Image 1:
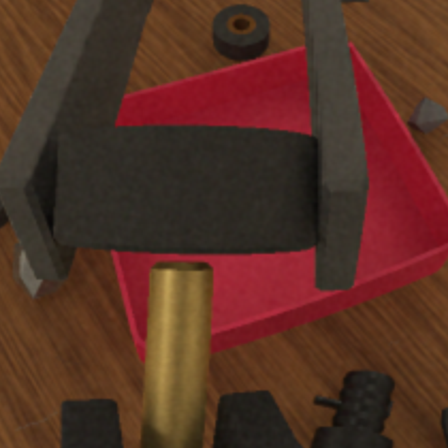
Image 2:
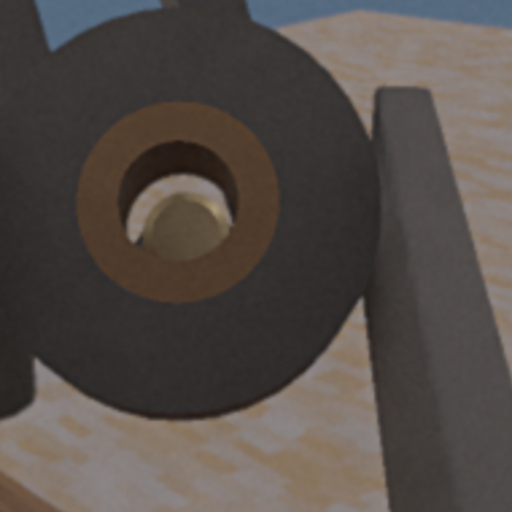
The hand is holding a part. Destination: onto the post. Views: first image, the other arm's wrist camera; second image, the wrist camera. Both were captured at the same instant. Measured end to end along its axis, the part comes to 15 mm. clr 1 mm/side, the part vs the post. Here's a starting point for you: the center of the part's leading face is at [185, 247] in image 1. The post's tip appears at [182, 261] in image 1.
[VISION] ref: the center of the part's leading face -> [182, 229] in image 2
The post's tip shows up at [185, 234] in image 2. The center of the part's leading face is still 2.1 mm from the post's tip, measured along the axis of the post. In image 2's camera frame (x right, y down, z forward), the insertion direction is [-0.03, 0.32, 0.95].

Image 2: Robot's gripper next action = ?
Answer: It's lined up and straight, so slide it straight on.
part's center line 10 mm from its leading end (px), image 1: [187, 175]
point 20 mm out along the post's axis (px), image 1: [185, 121]
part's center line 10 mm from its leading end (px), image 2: [179, 209]
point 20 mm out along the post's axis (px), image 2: [183, 200]
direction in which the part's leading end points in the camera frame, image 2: [-0.02, 0.35, 0.94]
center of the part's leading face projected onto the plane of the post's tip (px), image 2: [182, 232]
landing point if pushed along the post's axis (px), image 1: [184, 262]
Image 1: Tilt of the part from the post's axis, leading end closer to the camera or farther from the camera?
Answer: farther
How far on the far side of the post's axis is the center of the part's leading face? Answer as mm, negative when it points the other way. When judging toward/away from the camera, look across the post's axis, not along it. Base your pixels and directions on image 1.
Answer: 0
